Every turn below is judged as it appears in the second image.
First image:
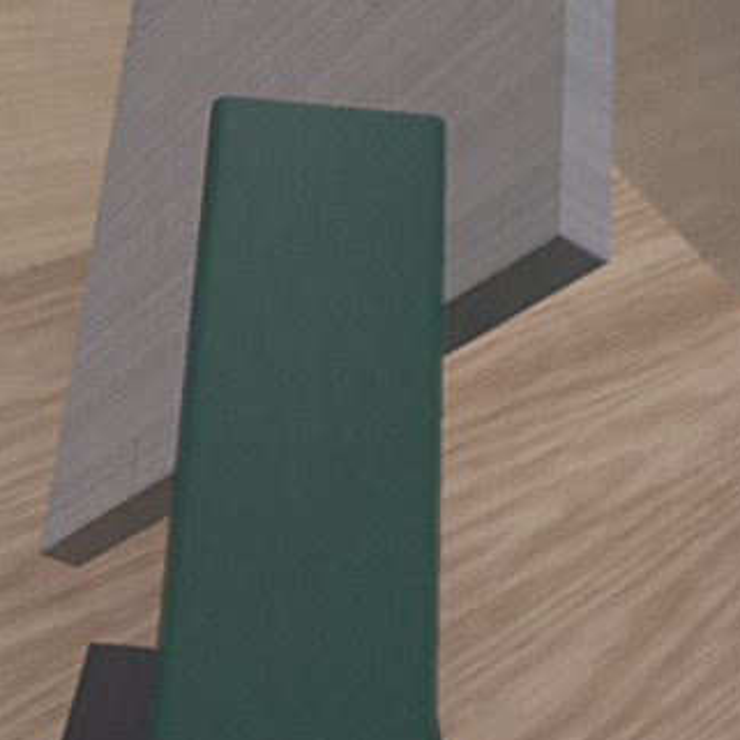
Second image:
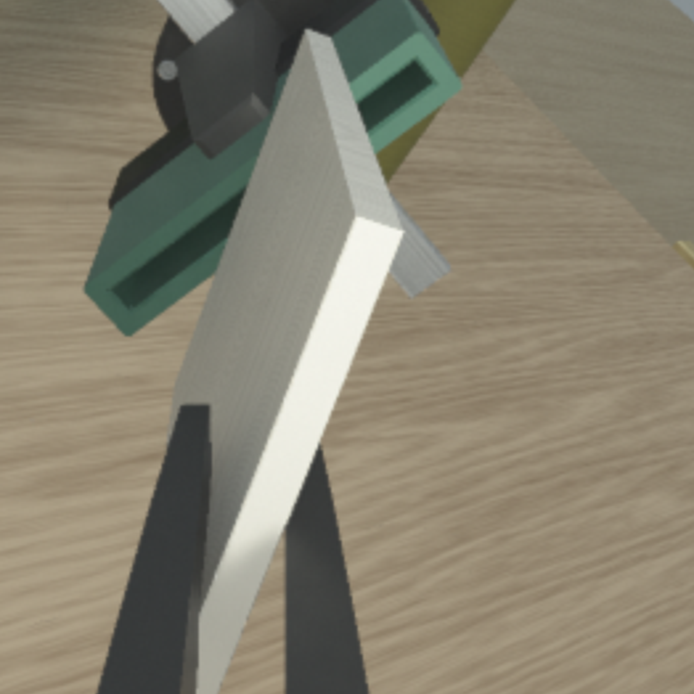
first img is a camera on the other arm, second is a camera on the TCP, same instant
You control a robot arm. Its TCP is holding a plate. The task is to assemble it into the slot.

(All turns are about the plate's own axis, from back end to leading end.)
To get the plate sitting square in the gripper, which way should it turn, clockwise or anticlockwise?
anticlockwise
